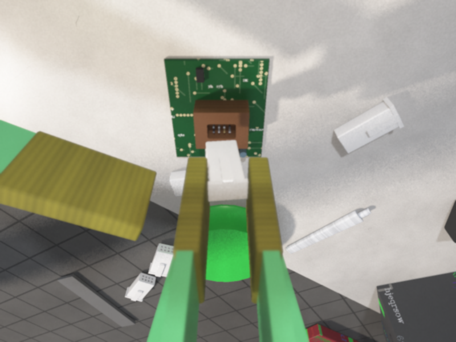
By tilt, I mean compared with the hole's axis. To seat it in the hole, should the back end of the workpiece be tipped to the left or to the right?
left
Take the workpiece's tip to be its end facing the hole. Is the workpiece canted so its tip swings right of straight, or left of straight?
Left
